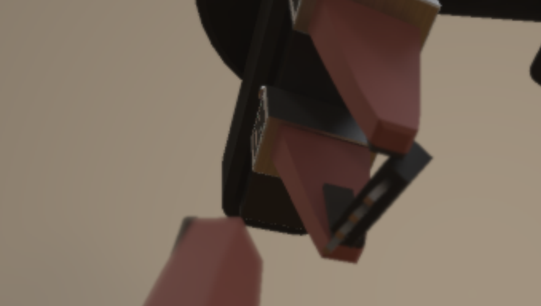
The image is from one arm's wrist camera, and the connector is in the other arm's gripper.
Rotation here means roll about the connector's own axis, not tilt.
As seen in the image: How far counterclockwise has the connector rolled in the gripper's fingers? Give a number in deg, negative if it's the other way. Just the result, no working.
-14
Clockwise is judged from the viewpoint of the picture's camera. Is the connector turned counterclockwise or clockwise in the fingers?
clockwise
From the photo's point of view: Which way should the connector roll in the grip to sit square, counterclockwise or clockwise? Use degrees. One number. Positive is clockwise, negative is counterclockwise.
-14
